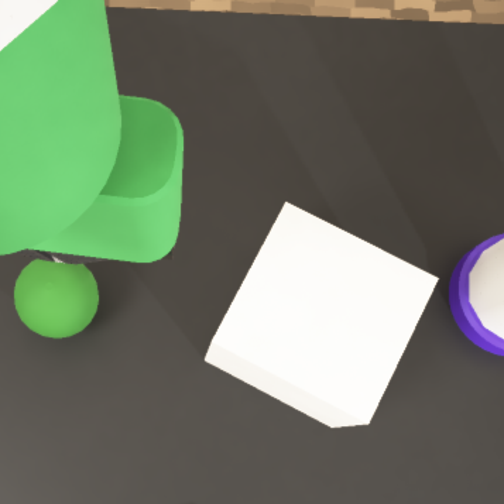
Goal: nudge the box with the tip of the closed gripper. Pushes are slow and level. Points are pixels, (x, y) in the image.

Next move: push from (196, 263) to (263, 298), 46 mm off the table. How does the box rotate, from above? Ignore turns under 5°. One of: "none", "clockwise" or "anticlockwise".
none
